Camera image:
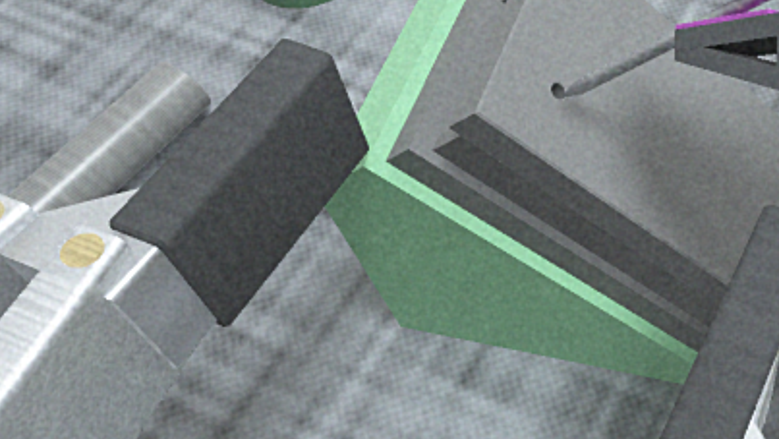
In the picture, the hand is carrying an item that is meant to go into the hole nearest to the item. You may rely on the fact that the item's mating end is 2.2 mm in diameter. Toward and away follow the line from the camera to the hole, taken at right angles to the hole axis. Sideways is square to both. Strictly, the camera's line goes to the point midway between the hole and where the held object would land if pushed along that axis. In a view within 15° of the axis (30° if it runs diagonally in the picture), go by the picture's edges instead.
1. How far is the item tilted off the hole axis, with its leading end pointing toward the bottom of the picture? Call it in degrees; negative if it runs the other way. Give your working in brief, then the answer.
Leading end at (563, 95)
30 mm back along its center line: (696, 27)
If it were straight, that would be at (696, 27)
The difference has a component of 0.0 px toward the top of the picture
At about 7.47 px/mm, that's 0.0 / 7.47 = 0.0 mm
Its rear end leans asin(0.0 / 30) = 0° that way
Final answer: 0

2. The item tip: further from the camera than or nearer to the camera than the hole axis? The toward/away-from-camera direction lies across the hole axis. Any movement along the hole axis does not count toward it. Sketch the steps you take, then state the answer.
Leading end at (563, 95), hole at (559, 91)
Gap along the axis ≈ 1.8 mm
Pushed straight in, it lands at (556, 99)
Its miss has a component of 6.1 px nearer to the camera
Scale that way ≈ 4.79 px/mm
Offset = 6.1 / 4.79 = 1.3 mm
Final answer: Nearer
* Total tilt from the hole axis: 0°
